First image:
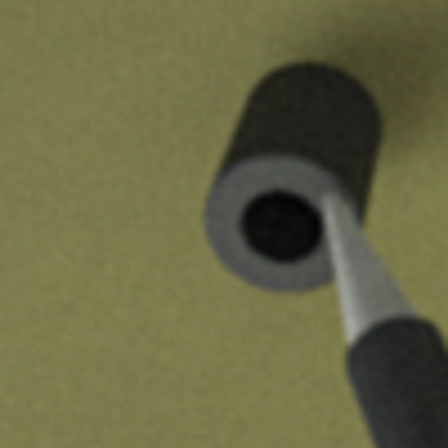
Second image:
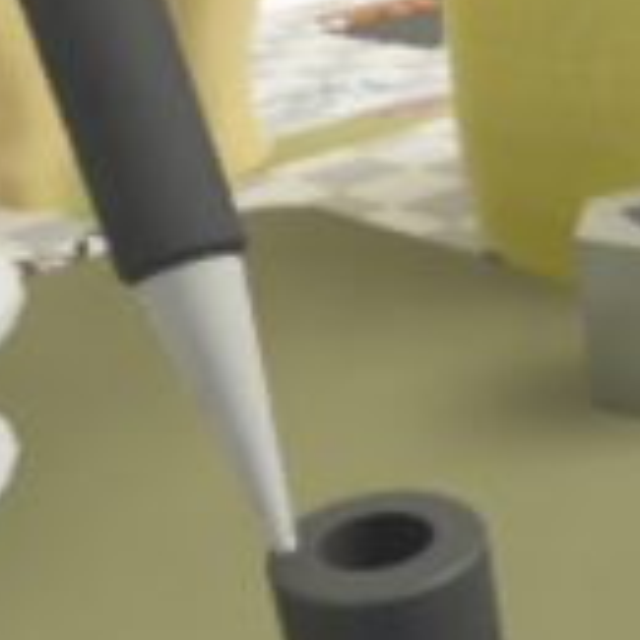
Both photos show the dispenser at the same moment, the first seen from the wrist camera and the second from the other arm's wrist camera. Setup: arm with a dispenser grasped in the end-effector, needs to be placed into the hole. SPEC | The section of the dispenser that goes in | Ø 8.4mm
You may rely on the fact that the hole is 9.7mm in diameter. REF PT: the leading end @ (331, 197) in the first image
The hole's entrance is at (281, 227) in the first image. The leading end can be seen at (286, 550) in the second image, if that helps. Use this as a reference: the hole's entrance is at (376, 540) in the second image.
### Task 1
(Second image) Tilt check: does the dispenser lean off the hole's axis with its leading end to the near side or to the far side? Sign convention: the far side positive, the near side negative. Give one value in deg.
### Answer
-24.9
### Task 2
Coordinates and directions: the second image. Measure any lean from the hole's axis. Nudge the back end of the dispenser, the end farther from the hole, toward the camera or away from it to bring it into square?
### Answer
Toward the camera
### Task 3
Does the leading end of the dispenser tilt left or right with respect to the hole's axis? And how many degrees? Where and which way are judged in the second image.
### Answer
right, 7.0 degrees
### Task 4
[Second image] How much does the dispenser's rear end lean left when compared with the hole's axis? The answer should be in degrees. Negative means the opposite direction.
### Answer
+7.0
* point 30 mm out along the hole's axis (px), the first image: (237, 379)
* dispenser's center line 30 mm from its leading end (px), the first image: (412, 397)
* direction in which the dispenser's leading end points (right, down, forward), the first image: [-0.37, -0.58, 0.72]
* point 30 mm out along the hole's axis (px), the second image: (304, 171)
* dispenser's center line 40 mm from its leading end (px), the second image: (112, 56)
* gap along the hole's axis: 0.5 mm
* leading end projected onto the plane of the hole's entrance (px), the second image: (287, 556)
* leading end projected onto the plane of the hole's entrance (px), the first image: (331, 195)
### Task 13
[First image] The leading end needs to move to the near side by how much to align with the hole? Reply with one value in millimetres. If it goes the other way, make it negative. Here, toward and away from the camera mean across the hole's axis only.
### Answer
-5.7
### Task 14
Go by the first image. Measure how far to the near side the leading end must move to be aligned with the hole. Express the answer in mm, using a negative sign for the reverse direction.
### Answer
-5.7
